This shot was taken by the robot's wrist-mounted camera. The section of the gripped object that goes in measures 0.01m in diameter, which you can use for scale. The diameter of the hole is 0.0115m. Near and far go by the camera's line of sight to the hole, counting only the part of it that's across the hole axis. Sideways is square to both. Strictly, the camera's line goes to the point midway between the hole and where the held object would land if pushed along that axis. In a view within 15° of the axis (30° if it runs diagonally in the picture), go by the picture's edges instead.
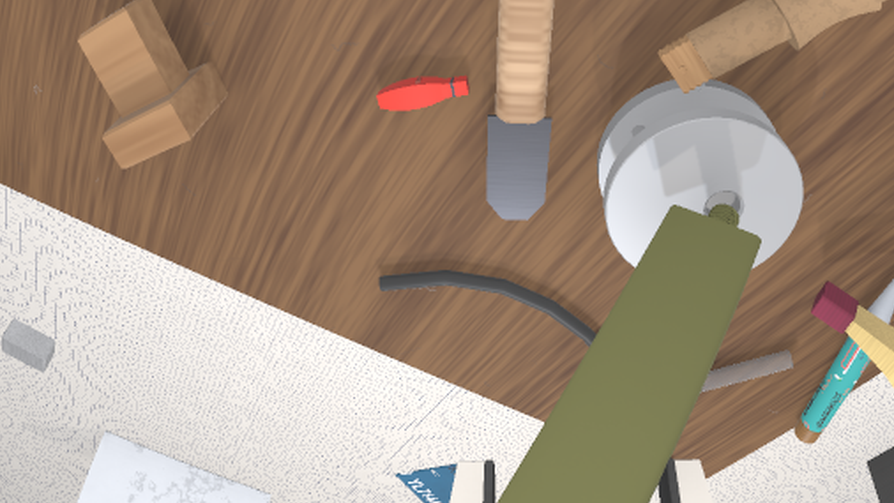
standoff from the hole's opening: 2.3 mm
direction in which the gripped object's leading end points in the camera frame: [0.47, -0.69, 0.55]
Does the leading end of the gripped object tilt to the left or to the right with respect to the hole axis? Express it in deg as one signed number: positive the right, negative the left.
+24
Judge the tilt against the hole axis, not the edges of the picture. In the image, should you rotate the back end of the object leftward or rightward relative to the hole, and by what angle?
Rightward, 24°
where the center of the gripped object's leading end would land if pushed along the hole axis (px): x=723, y=212
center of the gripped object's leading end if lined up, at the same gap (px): x=725, y=212
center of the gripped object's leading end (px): x=724, y=216
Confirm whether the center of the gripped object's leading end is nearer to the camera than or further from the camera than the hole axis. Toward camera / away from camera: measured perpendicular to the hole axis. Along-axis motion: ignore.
further
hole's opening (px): x=724, y=208
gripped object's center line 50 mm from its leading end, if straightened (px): x=768, y=333
